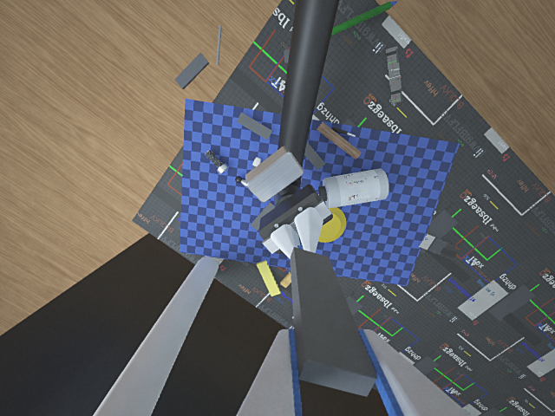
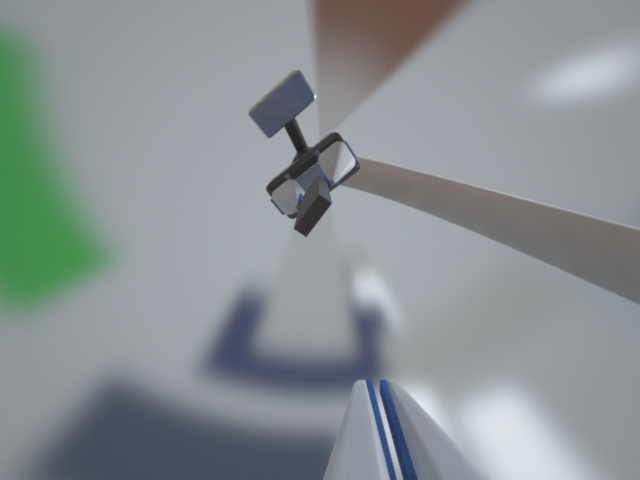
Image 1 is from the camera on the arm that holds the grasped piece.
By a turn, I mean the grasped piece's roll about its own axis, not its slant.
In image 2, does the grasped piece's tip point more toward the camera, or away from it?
Toward
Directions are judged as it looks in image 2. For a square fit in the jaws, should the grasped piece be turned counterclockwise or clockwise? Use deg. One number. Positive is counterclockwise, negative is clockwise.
-16.7
